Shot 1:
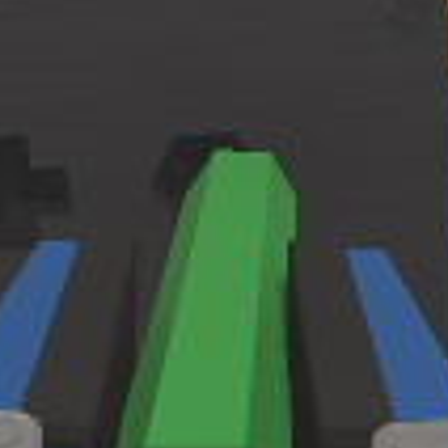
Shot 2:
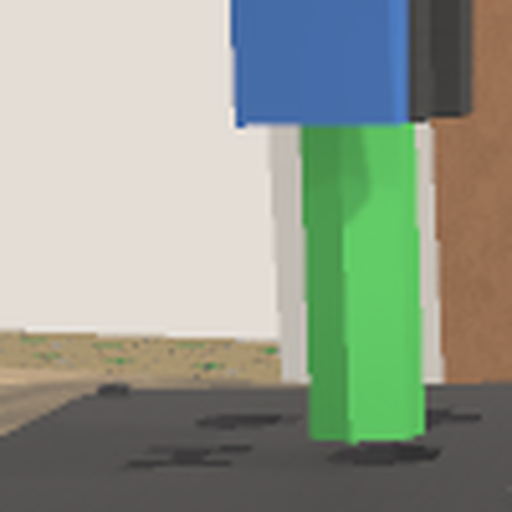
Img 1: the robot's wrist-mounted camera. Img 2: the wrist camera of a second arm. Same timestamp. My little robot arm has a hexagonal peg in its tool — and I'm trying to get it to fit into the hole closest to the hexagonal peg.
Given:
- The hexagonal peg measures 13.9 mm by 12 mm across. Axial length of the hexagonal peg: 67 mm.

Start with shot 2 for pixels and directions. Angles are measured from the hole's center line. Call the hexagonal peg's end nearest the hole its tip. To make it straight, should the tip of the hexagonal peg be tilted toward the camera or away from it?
The tip should be tilted 4° away from the camera.

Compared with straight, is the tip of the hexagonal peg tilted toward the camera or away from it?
The tip is tilted 4° toward the camera.

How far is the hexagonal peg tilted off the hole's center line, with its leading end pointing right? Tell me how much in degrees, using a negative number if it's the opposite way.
-1

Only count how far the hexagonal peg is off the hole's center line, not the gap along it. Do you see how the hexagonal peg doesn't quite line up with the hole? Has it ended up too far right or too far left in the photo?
It's ended up too far left.

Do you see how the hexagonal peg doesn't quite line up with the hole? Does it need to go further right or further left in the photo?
It needs to go further right.

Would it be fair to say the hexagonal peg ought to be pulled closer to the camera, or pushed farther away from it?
pushed

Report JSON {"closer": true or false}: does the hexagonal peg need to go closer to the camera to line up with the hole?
{"closer": false}
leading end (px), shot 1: (241, 195)
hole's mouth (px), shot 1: (208, 182)
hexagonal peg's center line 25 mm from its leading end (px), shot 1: (228, 281)
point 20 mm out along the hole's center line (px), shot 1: (206, 244)
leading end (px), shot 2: (368, 435)
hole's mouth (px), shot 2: (384, 454)
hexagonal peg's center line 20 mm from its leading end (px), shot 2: (362, 268)
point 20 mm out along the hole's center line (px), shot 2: (376, 291)
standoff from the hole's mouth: 3.1 mm
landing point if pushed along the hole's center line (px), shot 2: (369, 461)
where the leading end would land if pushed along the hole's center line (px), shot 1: (240, 187)
